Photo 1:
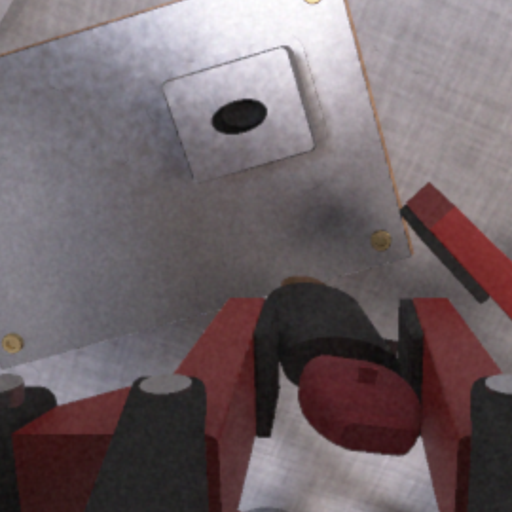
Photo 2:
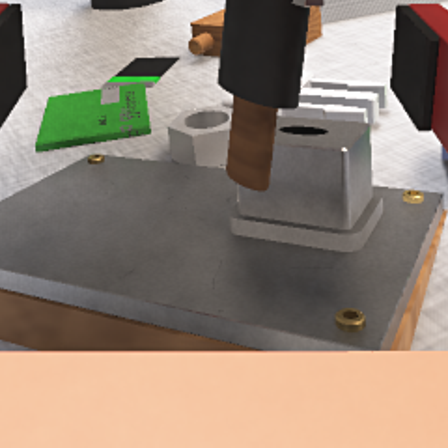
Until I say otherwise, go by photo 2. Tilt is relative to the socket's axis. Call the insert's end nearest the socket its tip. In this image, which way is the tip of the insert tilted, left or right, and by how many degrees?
Left, 9 degrees

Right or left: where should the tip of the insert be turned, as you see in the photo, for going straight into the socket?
right

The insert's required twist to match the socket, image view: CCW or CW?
CCW

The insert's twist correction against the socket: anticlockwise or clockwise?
The twist correction is anticlockwise.

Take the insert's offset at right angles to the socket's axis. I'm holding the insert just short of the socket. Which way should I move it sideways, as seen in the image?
Right.

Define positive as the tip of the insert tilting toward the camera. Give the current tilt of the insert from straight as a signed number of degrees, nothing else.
-3

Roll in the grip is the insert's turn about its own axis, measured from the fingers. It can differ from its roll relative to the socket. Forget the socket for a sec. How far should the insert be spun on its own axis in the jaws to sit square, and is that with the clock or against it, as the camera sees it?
12 degrees against the clock

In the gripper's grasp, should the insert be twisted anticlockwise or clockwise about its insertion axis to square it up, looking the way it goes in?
Anticlockwise

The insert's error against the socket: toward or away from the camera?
Toward
